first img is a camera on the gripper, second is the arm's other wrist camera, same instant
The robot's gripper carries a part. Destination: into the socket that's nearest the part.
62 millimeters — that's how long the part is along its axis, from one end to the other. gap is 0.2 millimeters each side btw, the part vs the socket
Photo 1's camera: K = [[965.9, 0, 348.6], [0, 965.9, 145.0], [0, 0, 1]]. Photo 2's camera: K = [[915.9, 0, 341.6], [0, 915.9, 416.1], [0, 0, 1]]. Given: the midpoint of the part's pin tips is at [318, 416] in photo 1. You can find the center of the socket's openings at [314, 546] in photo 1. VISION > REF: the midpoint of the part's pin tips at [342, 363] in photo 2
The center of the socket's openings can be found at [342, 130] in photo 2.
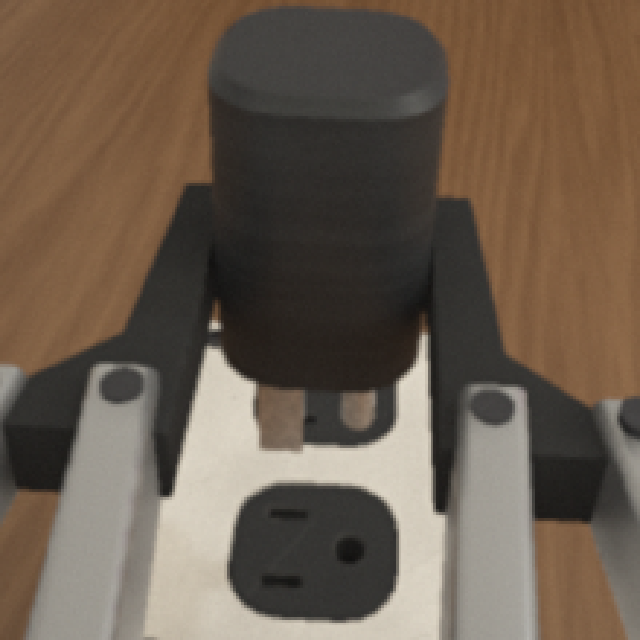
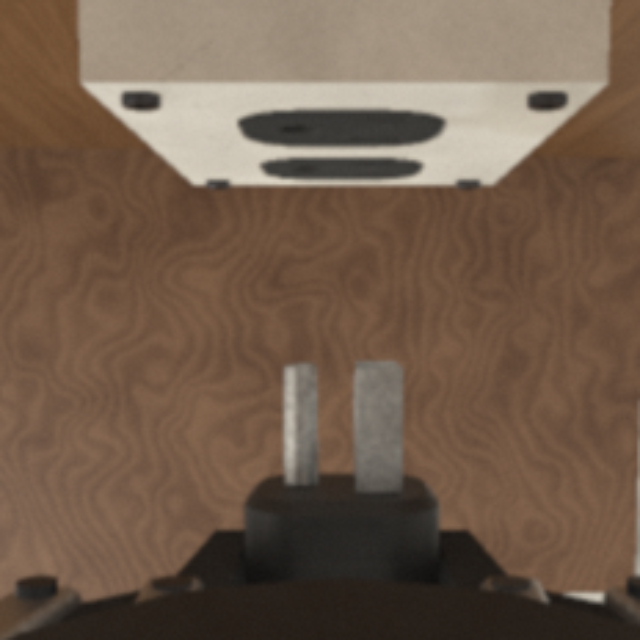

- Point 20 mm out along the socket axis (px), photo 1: [316, 469]
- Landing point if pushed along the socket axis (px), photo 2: [342, 130]
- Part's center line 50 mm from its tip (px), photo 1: [327, 138]
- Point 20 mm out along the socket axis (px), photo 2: [342, 276]
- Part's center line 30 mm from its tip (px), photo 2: [342, 568]
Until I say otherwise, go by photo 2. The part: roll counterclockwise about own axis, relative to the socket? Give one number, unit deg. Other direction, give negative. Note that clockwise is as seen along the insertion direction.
0
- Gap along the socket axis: 32 mm
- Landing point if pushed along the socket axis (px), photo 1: [314, 546]
